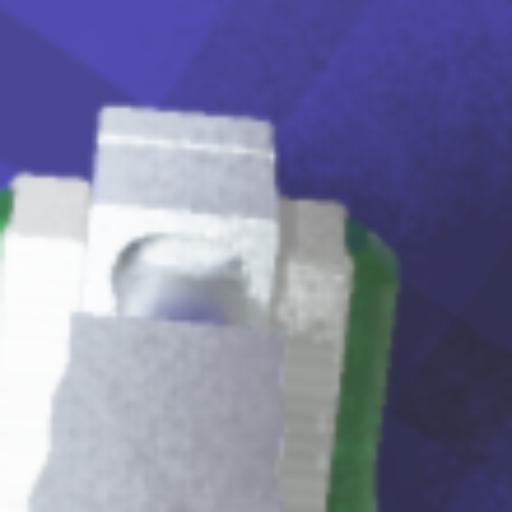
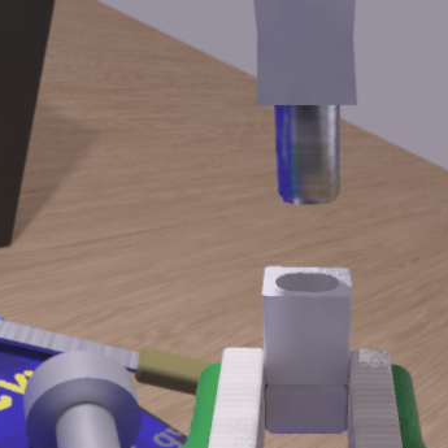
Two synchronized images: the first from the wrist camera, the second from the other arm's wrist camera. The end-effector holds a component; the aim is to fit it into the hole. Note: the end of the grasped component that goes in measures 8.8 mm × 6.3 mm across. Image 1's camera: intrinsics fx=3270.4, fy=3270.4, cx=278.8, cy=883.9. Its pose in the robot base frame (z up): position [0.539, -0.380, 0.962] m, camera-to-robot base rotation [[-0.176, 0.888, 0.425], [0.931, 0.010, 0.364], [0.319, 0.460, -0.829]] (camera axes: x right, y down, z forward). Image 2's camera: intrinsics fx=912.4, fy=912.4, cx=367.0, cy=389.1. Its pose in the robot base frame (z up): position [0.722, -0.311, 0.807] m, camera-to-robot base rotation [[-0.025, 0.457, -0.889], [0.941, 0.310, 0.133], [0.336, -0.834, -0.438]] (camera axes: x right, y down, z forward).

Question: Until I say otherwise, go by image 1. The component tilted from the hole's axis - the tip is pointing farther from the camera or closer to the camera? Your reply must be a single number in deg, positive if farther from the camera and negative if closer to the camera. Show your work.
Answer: Tip at [181, 318]
30 mm back along its center line: [164, 469]
If it were straight, that would be at [177, 502]
The difference has a component of 32.0 px closer to the camera
At about 16.66 px/mm, that's 32.0 / 16.66 = 1.9 mm
Its tail end leans asin(1.9 / 30) = 4° that way, so its tip points farther from the camera
=> 4

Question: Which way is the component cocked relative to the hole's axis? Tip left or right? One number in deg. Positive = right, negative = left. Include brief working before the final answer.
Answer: Tip at [181, 318]
30 mm back along its center line: [164, 469]
If it were straight, that would be at [177, 502]
The difference has a component of 14.0 px left
At about 17.93 px/mm, that's 14.0 / 17.93 = 0.8 mm
Its tail end leans asin(0.8 / 30) = 2° that way, so its tip points right
=> 2

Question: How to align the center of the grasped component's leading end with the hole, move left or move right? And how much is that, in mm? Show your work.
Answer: Tip at [181, 318], hole at [178, 284]
Gap along the axis ≈ 11.8 mm
Pushed straight in, it lands at [183, 257]
Its miss has a component of 3.6 px right
Scale that way ≈ 14.9 px/mm
Offset = 3.6 / 14.9 = 0.2 mm
=> 0.2 mm left

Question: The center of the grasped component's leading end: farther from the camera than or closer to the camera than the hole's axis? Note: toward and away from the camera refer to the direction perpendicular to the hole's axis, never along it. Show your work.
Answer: Image 1: tip at [181, 318], hole at [178, 284]
Image 2: tip at [309, 198], hole at [307, 281]
Let g be the gap along the axis, d the offset away from image 1's camera, and s the offset to the right in image 1
s ≈ 0.2 mm
In image 1 it looks 2.1 mm out along the axis: 0.33 g + 0.94 d = 2.1
In image 2 it looks 11.5 mm out along the axis: 0.91 g - 0.41 d + 0.02 s = 11.5
Solving: g = 11.8 mm, d = -1.9 mm
=> closer
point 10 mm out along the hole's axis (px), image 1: [177, 335]
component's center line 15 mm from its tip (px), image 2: [306, 87]
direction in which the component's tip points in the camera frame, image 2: [-0.01, 0.89, 0.46]
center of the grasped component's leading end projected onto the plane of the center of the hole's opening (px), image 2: [308, 276]

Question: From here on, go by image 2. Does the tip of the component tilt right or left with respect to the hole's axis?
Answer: right

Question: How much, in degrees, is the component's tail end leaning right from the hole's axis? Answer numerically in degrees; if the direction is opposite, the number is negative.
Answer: -2
